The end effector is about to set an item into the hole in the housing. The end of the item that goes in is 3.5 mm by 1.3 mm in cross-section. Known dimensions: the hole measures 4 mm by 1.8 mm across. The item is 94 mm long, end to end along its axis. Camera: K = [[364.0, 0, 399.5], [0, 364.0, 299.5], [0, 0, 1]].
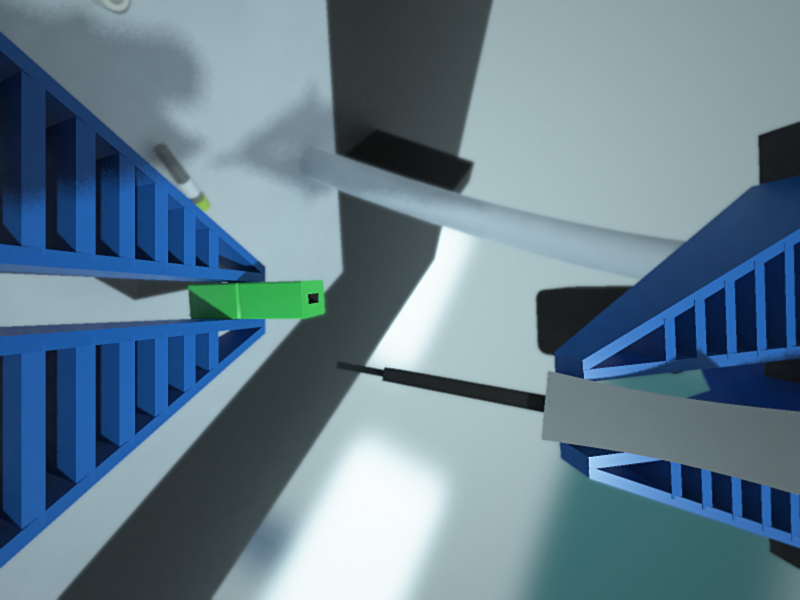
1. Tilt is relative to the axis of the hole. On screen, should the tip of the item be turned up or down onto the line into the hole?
down
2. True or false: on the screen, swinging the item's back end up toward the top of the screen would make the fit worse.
False
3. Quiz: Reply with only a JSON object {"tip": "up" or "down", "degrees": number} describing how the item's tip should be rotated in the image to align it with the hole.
{"tip": "down", "degrees": 7}
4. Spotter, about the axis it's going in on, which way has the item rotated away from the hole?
Clockwise
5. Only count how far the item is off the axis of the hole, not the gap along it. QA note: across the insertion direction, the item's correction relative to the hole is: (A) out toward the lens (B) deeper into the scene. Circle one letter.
A
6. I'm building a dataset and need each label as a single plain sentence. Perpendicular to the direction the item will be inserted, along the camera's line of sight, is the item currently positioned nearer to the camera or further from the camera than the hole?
It is positioned further from the camera.
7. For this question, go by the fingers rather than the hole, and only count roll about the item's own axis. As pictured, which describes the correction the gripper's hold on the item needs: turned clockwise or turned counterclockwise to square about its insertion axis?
It needs to be turned counterclockwise.
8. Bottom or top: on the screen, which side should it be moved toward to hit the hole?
top
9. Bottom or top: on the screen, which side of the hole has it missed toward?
bottom
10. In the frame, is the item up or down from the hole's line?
It's down from the line in the frame.
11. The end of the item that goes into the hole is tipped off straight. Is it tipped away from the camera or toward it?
away
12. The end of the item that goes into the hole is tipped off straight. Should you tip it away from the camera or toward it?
toward
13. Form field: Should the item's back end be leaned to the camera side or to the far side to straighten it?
The back end should be leaned 8° to the far side.
